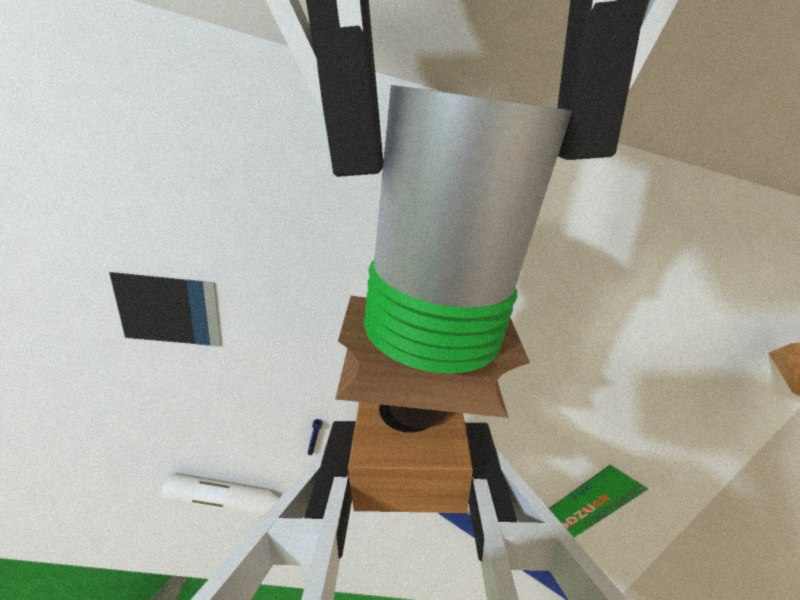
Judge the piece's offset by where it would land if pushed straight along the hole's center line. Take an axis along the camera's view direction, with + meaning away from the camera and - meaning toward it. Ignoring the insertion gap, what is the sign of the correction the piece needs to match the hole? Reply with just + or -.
+

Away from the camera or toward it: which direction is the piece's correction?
Away from the camera.

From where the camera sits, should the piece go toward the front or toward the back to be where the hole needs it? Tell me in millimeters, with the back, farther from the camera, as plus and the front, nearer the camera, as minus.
+1 mm

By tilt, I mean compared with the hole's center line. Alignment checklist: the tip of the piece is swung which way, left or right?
left

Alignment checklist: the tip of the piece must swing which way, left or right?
right

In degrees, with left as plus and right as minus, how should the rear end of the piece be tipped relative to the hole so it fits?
+7.7°

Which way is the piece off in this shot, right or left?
It's off to the right.

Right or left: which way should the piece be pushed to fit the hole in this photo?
It should be pushed to the left.
